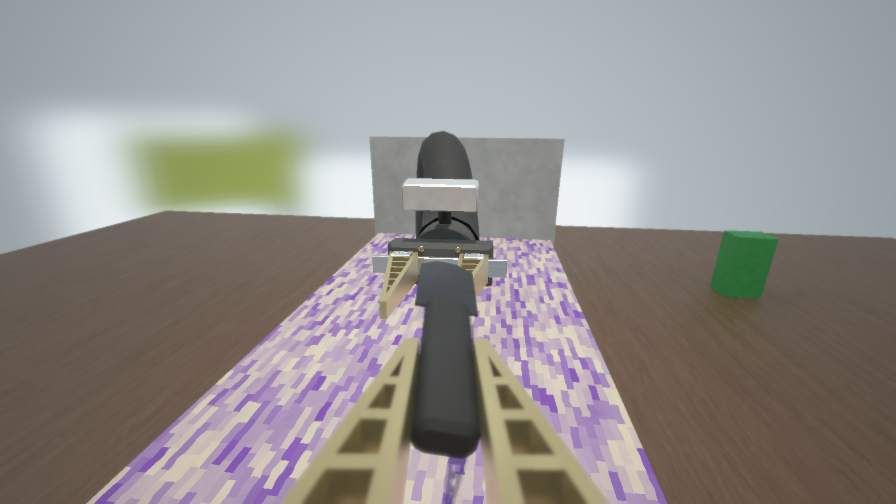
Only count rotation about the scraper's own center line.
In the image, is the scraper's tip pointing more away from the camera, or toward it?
Away

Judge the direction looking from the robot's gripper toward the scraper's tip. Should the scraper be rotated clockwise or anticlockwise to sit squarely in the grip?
Anticlockwise
